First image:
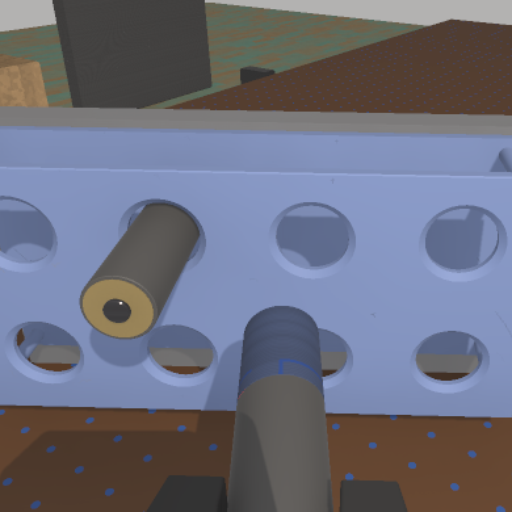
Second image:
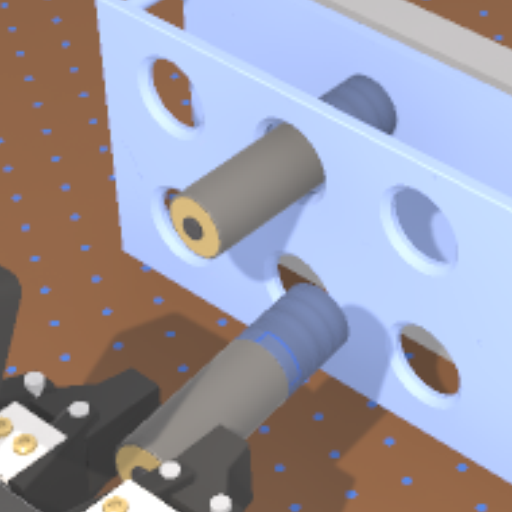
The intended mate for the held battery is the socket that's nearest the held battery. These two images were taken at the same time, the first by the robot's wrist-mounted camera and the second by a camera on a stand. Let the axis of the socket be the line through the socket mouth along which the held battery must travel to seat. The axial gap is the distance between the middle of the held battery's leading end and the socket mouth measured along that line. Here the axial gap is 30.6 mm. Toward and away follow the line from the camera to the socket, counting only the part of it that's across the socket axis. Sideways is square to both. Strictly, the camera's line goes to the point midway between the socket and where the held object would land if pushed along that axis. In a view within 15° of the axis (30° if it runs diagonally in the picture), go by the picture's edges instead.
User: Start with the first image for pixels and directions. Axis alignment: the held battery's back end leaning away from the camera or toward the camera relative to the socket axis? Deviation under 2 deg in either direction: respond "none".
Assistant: none
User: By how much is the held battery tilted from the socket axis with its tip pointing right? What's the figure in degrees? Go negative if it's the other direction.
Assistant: -6
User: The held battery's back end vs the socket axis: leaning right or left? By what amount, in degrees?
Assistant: right, 6 deg
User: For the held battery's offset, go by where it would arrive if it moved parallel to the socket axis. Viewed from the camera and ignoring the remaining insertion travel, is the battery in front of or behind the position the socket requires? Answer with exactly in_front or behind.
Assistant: behind
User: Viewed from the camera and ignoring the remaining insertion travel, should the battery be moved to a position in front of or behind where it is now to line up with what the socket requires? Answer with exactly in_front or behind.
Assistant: in_front
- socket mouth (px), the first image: (311, 241)
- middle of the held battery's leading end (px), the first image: (281, 335)
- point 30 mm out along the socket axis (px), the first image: (302, 303)
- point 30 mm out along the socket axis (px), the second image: (335, 293)
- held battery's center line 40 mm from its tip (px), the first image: (280, 473)
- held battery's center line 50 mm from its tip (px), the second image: (187, 437)
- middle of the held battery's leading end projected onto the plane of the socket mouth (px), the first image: (294, 268)
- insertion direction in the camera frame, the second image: [0.69, -0.40, 0.60]
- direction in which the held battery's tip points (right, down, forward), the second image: [0.60, -0.43, 0.67]
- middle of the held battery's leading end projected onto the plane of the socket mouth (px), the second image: (403, 251)
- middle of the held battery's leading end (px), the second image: (318, 315)
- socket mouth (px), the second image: (418, 230)
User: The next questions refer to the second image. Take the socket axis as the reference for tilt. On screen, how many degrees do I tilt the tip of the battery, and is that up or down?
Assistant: 5°, down
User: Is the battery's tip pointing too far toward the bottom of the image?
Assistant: No
